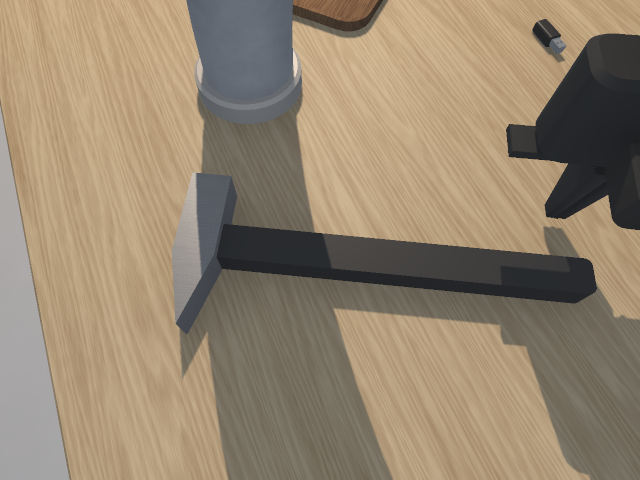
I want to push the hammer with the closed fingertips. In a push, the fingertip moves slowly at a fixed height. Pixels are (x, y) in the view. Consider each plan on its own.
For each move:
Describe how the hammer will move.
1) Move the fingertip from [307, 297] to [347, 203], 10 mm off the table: It slides, and turns counterclockwise by about 35° (seen from above).
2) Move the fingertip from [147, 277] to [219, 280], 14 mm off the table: It slides, and turns counterclockwise by about 30° (seen from above).
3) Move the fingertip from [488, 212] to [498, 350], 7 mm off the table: It slides, and turns clockwise by about 20° (seen from above).
